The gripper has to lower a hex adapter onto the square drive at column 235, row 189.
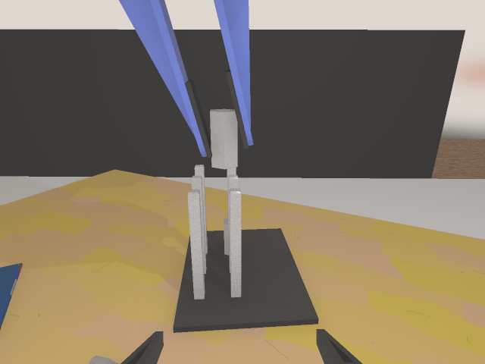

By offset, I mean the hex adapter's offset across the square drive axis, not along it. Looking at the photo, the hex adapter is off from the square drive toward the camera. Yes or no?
Yes

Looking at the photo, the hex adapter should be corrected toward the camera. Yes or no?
No

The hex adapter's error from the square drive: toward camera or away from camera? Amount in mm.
Toward camera, 9 mm.

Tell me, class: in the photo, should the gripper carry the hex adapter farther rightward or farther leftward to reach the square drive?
It should carry it farther rightward.

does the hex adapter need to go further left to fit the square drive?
no
